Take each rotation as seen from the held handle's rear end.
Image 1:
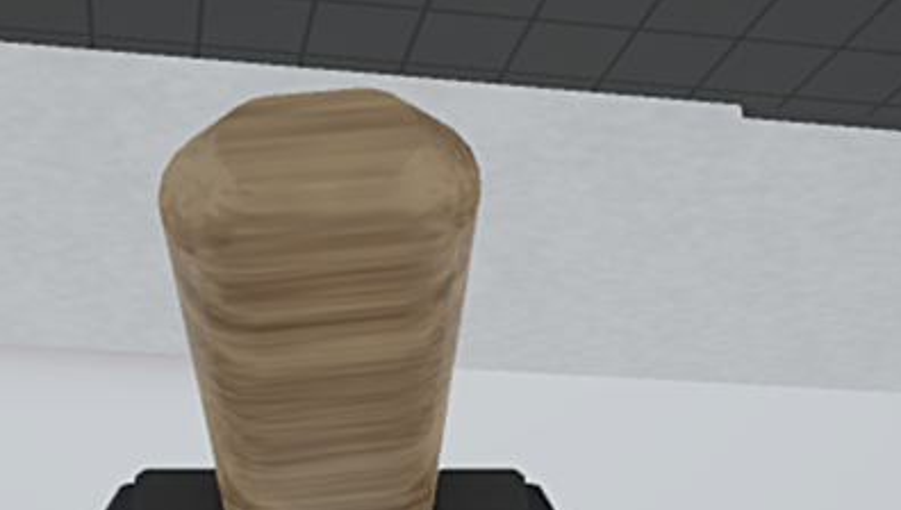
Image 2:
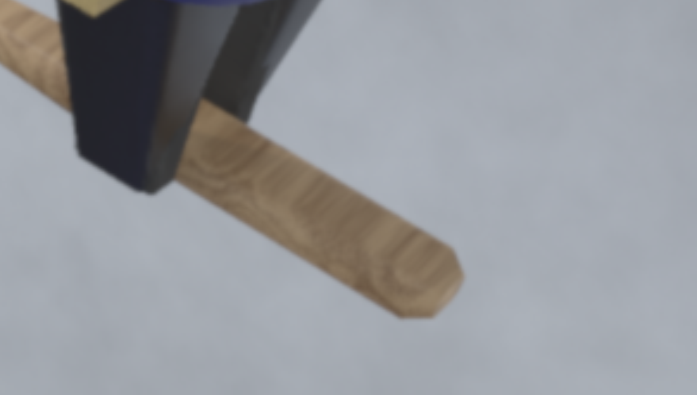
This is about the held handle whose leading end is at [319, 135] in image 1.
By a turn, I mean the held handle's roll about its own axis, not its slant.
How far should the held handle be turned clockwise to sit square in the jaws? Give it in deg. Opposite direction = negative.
-6
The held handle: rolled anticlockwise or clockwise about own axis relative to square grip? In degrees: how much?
Clockwise, 6°
